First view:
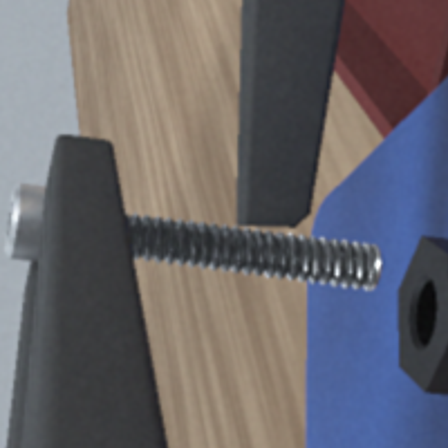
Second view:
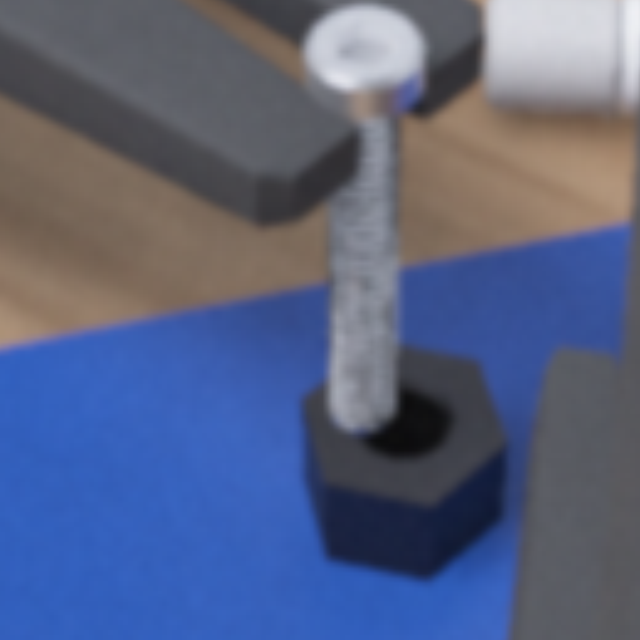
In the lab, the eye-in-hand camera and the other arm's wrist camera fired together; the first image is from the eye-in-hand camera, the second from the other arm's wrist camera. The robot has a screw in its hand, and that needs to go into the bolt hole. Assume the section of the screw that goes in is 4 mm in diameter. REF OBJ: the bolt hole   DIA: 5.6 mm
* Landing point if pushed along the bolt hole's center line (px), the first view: (437, 274)
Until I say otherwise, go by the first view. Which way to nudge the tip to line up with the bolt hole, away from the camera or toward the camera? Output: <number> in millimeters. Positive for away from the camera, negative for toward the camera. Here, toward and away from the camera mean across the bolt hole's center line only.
2.5
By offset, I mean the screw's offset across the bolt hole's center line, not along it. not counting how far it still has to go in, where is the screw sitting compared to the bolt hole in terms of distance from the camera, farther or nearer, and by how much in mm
nearer, 2.5 mm
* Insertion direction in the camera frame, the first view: [0.99, 0.12, 0.11]
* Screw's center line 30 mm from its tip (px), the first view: (17, 221)
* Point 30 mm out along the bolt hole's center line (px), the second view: (409, 76)
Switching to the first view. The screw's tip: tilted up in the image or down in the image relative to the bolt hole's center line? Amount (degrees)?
Down, 1°
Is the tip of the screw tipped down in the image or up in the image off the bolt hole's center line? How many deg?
Down, 1°
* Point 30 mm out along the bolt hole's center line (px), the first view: (74, 274)
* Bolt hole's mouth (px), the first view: (422, 312)
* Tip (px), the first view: (375, 267)
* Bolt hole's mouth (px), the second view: (404, 419)
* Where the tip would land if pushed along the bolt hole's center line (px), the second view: (361, 460)
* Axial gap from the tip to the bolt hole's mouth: 5.4 mm
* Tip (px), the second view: (361, 406)
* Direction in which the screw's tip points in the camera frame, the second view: [-0.09, 0.75, 0.65]
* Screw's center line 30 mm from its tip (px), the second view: (365, 50)
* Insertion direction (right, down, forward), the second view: [-0.08, 0.76, 0.64]
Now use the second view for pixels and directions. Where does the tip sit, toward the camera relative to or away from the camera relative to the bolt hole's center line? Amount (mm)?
Toward, 3.2 mm
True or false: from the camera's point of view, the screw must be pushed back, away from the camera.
True
